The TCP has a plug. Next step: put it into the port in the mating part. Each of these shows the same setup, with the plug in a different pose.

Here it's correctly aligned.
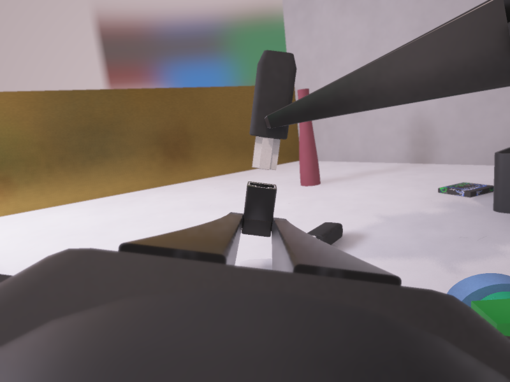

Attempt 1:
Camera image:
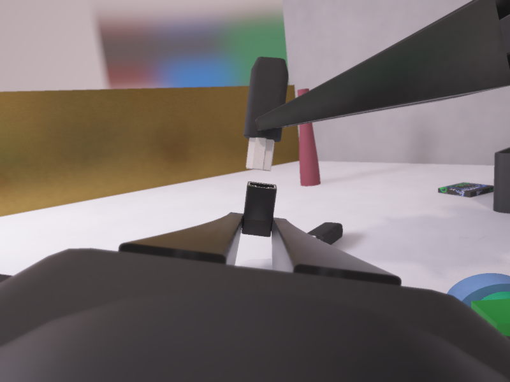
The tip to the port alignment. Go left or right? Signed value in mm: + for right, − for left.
+3

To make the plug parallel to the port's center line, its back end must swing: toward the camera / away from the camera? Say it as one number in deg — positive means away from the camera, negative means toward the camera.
-10

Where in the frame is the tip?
[258, 169]

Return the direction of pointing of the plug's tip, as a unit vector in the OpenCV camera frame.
[-0.12, 0.99, 0.03]

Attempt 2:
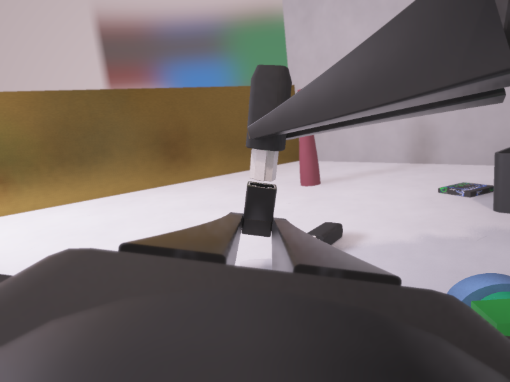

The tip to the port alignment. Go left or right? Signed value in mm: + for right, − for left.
0

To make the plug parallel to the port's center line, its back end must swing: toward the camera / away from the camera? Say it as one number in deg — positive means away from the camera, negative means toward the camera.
+1

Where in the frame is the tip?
[262, 179]

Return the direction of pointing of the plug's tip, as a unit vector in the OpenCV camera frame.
[-0.09, 0.97, 0.22]

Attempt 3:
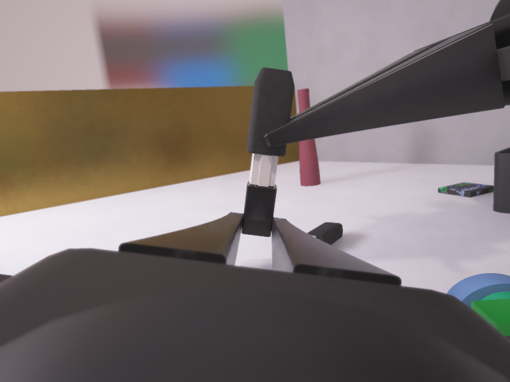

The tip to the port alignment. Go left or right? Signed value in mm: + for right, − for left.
0

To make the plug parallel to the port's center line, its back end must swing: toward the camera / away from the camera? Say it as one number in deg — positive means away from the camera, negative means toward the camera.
0

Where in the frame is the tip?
[261, 184]

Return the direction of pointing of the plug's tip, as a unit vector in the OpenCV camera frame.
[-0.12, 0.97, 0.19]

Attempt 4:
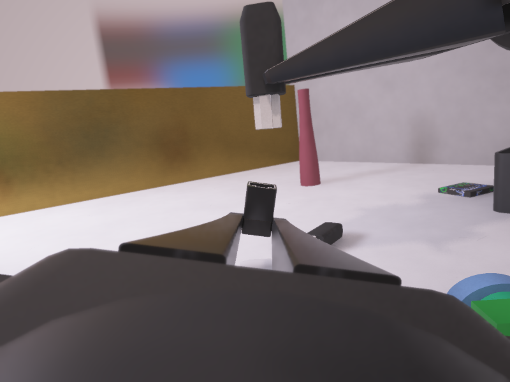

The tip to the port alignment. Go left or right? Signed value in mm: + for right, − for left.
0

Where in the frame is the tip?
[268, 128]

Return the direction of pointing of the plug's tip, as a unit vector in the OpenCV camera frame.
[0.09, 0.98, 0.19]

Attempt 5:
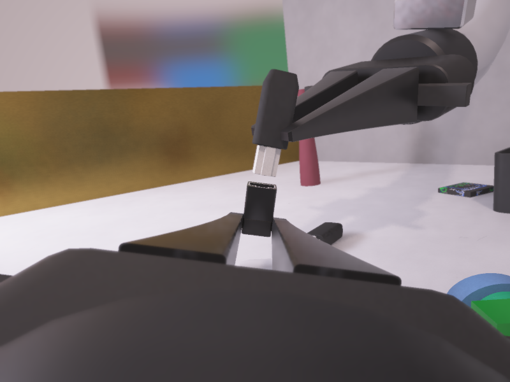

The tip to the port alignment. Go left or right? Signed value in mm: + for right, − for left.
0

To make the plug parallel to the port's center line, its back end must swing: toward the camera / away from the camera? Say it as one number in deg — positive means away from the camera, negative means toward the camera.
-3

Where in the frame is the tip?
[264, 174]

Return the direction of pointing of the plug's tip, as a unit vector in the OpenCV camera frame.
[-0.18, 0.97, 0.14]

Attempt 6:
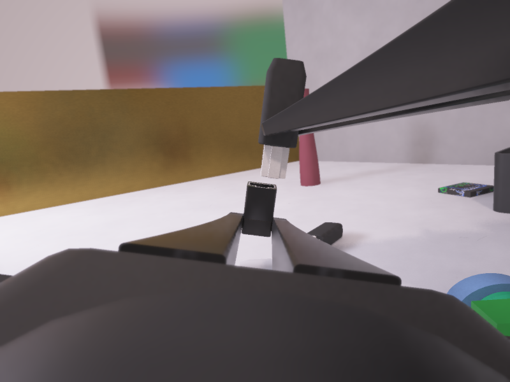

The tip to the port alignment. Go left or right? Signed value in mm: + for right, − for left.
-5

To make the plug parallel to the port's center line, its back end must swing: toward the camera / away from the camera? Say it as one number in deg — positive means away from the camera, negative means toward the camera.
0

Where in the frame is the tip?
[272, 176]

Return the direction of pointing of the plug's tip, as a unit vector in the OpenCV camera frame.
[-0.12, 0.97, 0.19]

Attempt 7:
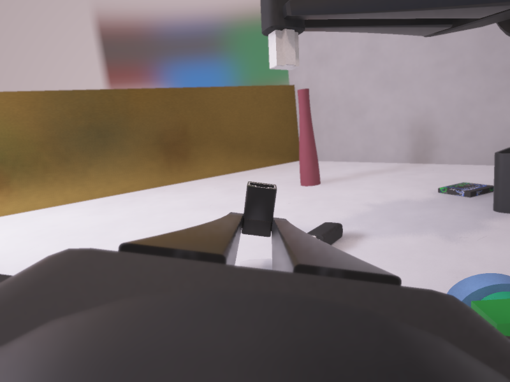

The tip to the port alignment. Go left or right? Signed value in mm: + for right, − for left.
-3

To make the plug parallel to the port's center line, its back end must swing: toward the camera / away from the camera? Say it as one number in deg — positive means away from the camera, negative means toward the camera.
-2

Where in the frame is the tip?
[284, 68]

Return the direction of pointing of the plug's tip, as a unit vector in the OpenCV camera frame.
[0.05, 0.99, 0.15]
